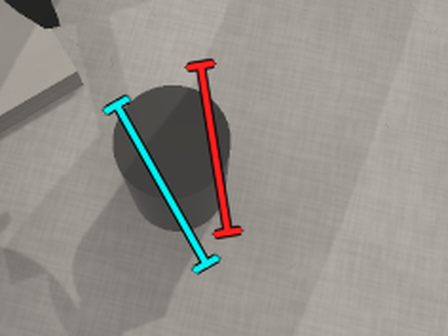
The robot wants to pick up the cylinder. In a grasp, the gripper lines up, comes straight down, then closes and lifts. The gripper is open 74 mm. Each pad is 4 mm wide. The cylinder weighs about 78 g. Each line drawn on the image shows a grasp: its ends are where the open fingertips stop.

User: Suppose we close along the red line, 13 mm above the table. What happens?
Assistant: It slips out as the fingers close.
